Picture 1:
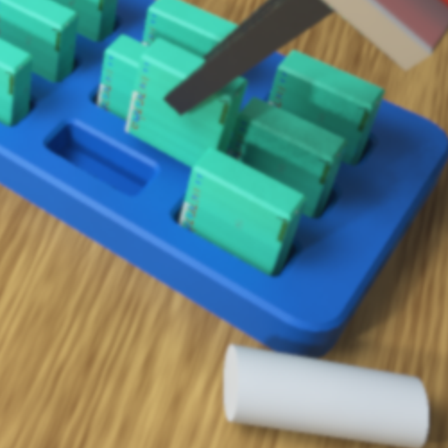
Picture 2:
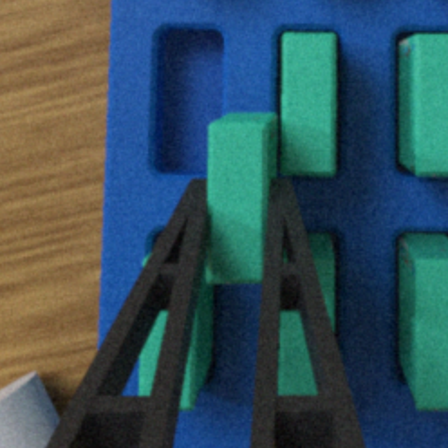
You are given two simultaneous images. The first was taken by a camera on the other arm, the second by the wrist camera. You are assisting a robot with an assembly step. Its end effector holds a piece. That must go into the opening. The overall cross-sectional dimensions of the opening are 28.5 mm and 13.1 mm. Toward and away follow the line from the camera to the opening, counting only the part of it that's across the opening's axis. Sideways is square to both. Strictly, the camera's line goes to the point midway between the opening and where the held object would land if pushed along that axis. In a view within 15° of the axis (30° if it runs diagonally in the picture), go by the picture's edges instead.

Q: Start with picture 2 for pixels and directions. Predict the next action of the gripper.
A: Shift the piece 12.8 mm left and 14.6 mm up in the image. Then push it straight in.
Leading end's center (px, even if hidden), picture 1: [174, 144]
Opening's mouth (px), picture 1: [100, 155]
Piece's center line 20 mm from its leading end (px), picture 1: [186, 95]
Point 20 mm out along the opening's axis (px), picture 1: [108, 105]
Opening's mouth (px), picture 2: [188, 100]
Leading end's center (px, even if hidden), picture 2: [251, 178]
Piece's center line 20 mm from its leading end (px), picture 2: [242, 193]
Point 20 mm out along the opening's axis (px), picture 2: [174, 102]
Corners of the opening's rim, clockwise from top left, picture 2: [157, 27], [223, 28], [220, 175], [152, 175]
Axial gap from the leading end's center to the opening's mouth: 4.0 mm
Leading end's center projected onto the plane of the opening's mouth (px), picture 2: [253, 176]
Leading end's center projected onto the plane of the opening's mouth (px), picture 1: [171, 154]

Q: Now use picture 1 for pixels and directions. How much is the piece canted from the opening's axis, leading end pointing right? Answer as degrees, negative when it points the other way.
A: -1

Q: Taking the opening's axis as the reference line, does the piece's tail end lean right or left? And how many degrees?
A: Right, 1 deg
